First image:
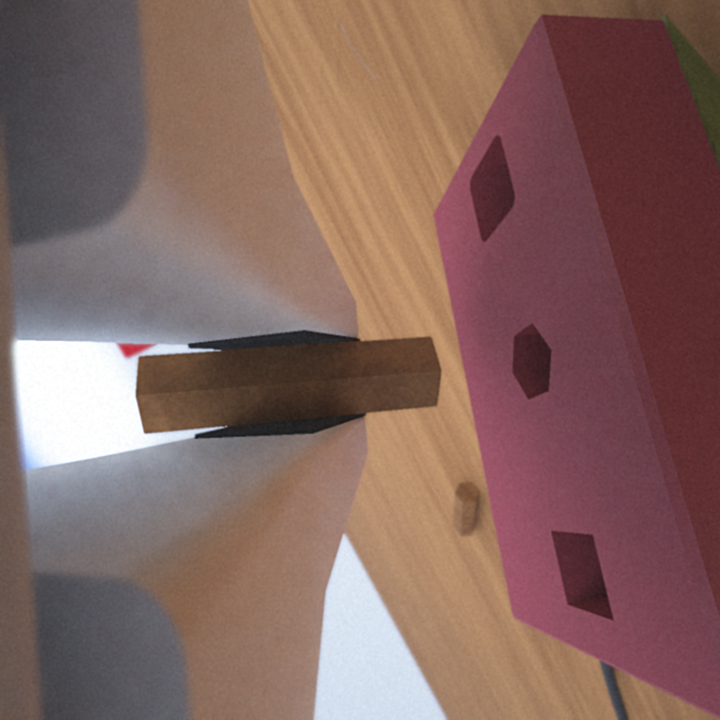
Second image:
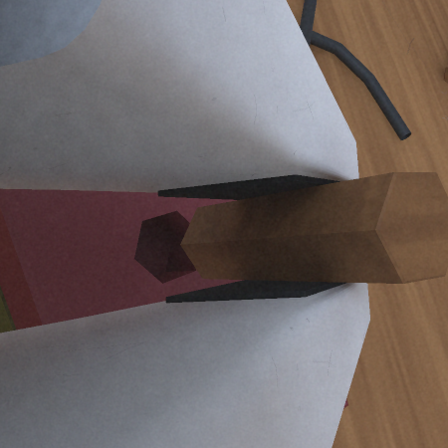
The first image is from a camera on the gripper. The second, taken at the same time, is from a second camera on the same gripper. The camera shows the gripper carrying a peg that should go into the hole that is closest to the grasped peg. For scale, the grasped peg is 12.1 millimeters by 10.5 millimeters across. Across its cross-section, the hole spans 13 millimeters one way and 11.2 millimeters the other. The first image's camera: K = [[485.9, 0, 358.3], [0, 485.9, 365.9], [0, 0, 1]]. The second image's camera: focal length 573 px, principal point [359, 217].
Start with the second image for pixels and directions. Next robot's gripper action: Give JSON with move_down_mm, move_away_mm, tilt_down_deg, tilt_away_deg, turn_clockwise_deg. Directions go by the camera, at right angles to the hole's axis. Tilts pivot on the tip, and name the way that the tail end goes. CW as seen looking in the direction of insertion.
{"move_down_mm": 0.0, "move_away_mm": 0.2, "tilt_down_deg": -1, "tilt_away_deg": 1, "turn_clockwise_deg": -14}
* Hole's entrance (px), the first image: [530, 362]
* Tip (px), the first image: [428, 371]
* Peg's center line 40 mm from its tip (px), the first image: [156, 393]
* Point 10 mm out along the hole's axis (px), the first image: [472, 367]
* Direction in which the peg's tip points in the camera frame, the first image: [0.98, -0.07, 0.20]
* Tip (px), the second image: [217, 241]
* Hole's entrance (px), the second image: [169, 246]
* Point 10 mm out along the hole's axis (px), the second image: [196, 243]
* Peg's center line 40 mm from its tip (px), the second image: [411, 226]
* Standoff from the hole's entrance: 1.75 cm
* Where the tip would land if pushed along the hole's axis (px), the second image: [168, 246]
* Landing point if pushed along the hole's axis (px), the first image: [531, 361]
